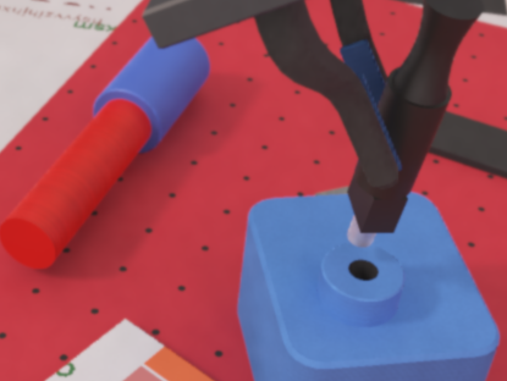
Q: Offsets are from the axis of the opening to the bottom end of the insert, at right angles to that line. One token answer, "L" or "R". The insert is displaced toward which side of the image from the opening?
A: L
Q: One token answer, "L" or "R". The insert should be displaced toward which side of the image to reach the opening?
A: R
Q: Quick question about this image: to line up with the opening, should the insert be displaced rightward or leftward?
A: It should be displaced rightward.
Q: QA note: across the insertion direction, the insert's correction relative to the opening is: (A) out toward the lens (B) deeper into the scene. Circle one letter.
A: A
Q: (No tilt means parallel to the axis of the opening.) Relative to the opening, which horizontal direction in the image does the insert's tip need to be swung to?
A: Right
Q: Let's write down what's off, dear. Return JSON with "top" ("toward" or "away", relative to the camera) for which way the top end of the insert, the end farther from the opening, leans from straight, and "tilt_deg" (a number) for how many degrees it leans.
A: {"top": "toward", "tilt_deg": 4.8}
